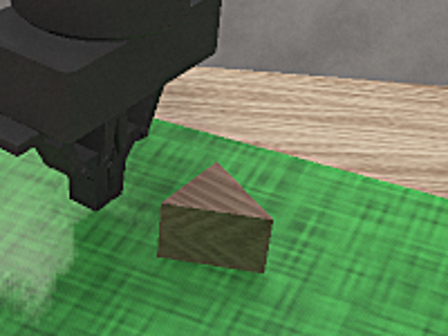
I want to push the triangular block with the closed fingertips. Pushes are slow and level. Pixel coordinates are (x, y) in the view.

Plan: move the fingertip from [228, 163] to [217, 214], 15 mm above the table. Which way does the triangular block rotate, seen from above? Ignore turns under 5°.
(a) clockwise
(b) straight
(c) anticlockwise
c
